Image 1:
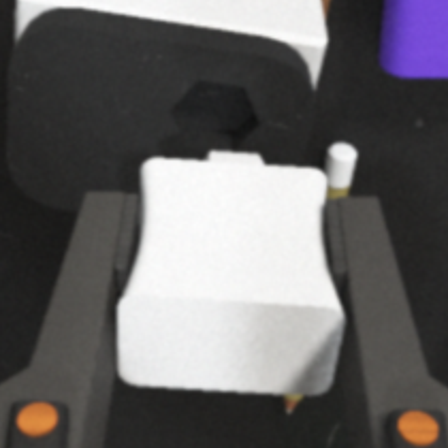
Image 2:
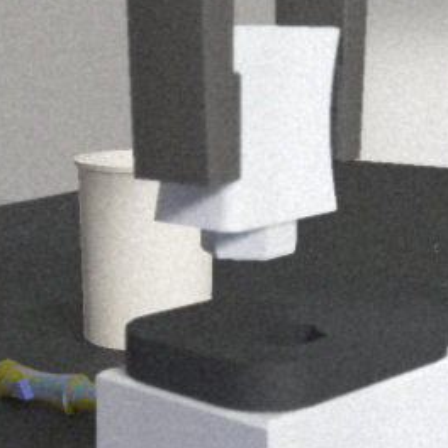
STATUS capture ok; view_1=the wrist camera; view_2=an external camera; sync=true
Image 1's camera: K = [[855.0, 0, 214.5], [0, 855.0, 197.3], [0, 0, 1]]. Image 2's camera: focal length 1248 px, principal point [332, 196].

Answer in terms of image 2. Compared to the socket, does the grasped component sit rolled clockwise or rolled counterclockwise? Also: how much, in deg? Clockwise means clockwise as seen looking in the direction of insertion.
5 degrees counterclockwise

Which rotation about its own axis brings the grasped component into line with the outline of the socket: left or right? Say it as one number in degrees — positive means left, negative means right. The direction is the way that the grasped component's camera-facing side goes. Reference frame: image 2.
5

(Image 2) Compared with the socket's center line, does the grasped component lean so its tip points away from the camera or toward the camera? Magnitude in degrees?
0 degrees

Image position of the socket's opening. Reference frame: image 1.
[215, 117]

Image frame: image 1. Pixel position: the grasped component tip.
[231, 185]

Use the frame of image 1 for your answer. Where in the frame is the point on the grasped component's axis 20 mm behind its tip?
[230, 256]

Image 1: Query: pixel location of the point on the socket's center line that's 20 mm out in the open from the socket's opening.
[212, 177]

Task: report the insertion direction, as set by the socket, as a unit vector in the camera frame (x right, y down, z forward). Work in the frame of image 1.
[0.03, -0.61, 0.79]

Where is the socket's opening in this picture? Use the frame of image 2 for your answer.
[280, 333]

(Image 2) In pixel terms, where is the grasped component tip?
[247, 251]

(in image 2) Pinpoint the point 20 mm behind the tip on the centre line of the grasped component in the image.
[248, 142]

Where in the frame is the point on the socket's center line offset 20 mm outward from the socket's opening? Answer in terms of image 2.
[281, 227]

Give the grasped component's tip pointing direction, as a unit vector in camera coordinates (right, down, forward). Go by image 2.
[-0.02, 0.99, 0.15]

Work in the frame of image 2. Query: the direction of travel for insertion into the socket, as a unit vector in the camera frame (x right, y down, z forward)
[-0.02, 0.99, 0.15]

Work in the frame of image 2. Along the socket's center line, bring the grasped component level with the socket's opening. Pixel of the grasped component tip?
[247, 333]

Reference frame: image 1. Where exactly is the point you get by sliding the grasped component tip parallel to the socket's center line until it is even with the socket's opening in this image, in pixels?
[232, 139]
